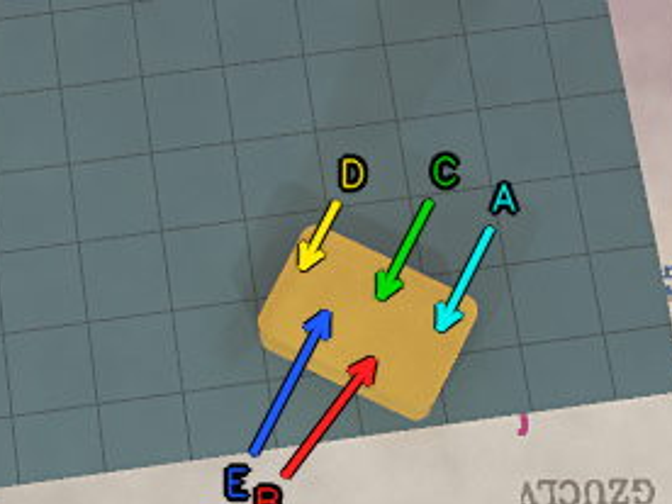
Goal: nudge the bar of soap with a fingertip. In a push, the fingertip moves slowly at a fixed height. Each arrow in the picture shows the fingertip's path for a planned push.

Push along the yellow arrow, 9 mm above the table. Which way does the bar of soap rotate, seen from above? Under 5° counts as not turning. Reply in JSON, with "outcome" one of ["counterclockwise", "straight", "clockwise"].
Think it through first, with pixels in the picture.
The push goes from (336, 204) to (303, 266).
In the picture, it goes mostly down.
The center of mass is at (366, 323).
The push's line passes left of the center of mass.
Pushing down, left of the center of mass, turns it counterclockwise.
Answer: {"outcome": "counterclockwise"}
